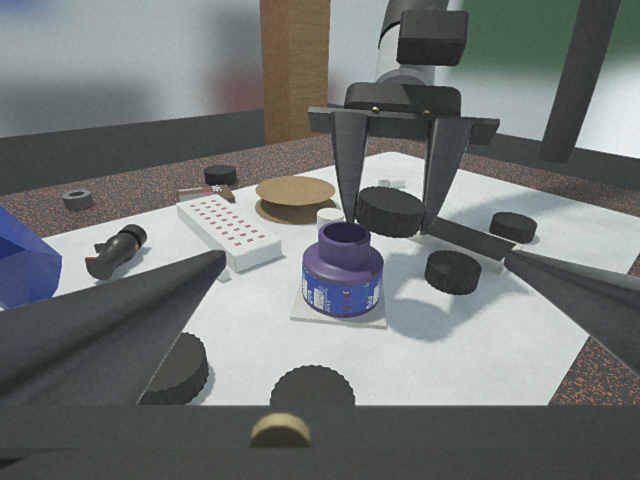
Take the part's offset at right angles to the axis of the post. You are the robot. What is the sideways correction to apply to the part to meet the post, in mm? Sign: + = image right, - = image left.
-26 mm
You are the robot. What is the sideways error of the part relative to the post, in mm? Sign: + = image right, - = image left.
+26 mm
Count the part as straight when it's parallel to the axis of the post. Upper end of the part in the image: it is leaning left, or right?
right
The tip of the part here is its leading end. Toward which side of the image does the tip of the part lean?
Left
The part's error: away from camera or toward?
Toward the camera.
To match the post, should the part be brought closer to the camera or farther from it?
Farther
